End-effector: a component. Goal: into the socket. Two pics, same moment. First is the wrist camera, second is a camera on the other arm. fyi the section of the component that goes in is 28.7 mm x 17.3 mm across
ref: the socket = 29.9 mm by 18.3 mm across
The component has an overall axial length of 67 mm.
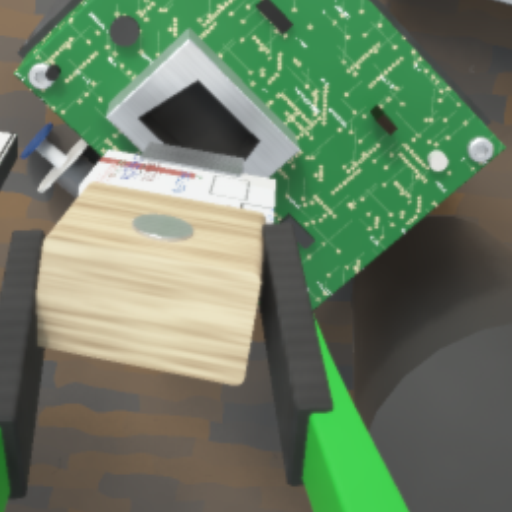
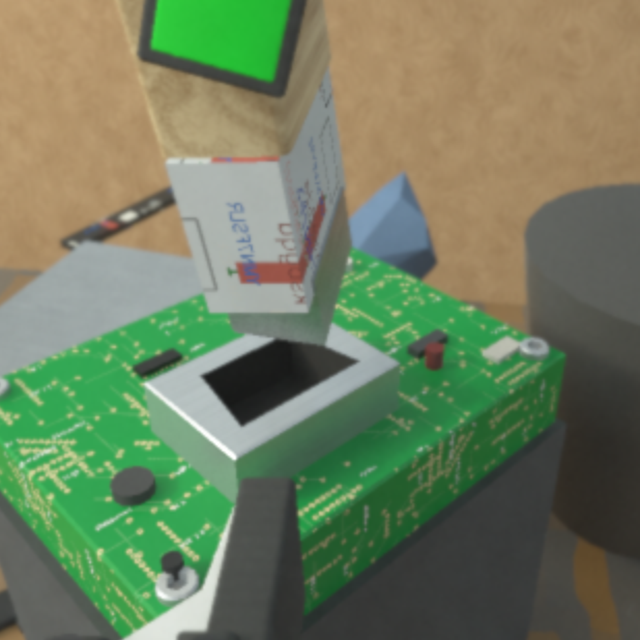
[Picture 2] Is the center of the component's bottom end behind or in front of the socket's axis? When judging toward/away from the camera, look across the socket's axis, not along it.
in front

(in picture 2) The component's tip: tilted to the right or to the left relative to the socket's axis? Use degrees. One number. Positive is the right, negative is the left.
+7

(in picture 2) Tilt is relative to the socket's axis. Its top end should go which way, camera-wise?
Away from the camera.

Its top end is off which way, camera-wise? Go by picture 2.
Toward the camera.

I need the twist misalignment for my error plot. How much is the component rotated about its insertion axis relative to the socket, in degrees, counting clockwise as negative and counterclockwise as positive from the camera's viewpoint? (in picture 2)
38°

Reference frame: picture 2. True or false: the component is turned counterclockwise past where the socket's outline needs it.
True

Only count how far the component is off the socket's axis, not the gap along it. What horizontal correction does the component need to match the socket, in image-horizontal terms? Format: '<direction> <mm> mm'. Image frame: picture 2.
left 5 mm

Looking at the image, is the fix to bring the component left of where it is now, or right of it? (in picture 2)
The fix is to bring it left.
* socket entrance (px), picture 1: (203, 134)
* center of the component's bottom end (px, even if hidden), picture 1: (191, 184)
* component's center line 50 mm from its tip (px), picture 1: (159, 267)
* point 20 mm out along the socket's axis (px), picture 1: (205, 164)
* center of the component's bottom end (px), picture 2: (294, 295)
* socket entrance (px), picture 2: (274, 371)
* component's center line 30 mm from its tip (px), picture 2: (264, 148)
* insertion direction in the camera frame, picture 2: [-0.03, 0.85, 0.53]
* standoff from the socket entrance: 0.020 m
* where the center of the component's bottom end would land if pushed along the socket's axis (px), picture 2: (298, 381)
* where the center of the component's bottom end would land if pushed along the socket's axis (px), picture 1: (191, 152)

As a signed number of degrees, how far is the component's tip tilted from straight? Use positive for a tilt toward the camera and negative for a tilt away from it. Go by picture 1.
-7°

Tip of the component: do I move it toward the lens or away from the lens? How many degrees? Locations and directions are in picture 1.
Toward the lens, 7°

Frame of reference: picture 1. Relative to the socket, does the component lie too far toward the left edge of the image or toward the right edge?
It lies too far toward the left edge.

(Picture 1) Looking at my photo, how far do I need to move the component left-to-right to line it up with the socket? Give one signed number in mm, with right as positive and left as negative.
+3 mm
